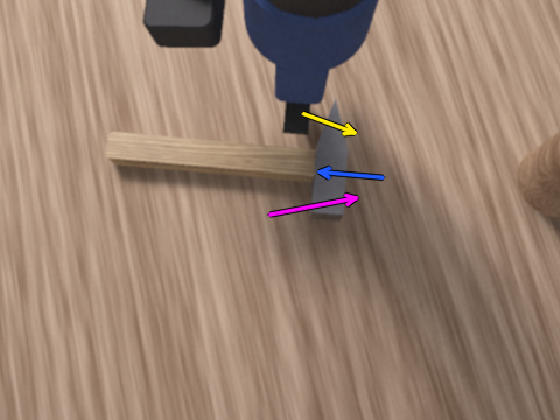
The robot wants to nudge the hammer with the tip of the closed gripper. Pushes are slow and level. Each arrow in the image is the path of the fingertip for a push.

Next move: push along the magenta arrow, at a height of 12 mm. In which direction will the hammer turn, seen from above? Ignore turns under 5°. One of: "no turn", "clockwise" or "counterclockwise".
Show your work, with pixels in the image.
The push goes from (270, 214) to (355, 198).
In the image, it goes mostly right.
The center of mass is at (317, 169).
The push's line passes below the center of mass.
Pushing right, below the center of mass, turns it counterclockwise.
Answer: counterclockwise
